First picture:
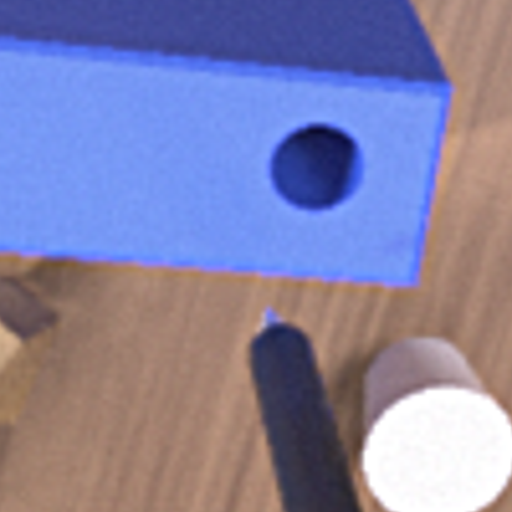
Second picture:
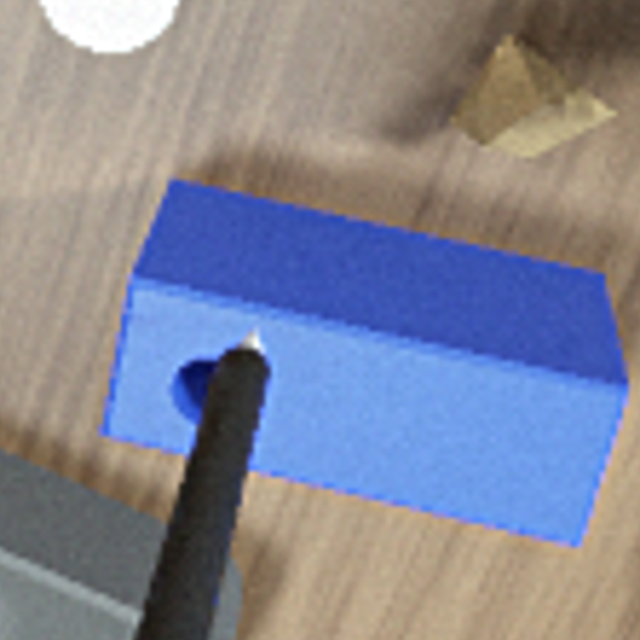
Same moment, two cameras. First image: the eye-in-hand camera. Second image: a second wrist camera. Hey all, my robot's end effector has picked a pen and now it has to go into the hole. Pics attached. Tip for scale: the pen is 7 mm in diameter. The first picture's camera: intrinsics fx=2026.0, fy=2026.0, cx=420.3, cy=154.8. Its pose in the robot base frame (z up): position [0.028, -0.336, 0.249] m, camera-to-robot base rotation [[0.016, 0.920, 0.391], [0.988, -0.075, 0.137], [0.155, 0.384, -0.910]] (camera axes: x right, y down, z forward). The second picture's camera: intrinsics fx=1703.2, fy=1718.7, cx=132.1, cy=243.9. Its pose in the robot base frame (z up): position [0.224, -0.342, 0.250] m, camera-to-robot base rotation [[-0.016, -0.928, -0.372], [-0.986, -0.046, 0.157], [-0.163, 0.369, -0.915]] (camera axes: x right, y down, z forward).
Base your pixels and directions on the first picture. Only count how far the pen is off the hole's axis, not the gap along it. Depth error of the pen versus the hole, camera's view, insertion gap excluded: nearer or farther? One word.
farther
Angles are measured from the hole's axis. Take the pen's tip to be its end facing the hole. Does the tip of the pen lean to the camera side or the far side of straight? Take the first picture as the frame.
It leans to the far side, by 3°.
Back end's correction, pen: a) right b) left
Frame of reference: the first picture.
b
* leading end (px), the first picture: (269, 313)
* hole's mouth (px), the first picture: (317, 167)
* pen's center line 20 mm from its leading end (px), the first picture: (290, 392)
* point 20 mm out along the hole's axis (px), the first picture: (338, 243)
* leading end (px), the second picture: (253, 330)
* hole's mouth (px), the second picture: (209, 392)
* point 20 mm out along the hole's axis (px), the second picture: (190, 464)
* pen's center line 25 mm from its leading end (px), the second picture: (227, 430)
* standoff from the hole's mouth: 8.2 mm
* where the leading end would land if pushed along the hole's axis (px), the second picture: (259, 305)
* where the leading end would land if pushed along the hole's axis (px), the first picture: (263, 280)
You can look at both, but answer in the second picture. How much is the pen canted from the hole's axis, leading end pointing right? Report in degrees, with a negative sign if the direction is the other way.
1
